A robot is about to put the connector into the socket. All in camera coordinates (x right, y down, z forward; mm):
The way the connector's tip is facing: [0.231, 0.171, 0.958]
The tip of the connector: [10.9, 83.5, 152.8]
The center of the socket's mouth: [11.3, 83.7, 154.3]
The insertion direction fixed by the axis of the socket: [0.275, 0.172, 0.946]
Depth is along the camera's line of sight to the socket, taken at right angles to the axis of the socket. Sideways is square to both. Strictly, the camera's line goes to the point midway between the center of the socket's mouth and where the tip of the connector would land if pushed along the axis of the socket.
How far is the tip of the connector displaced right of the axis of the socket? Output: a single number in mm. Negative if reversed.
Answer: 0
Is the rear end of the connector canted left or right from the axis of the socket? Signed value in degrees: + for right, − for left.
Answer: 2
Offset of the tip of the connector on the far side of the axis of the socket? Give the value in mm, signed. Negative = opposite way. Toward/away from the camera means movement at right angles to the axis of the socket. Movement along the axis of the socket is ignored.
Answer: 0
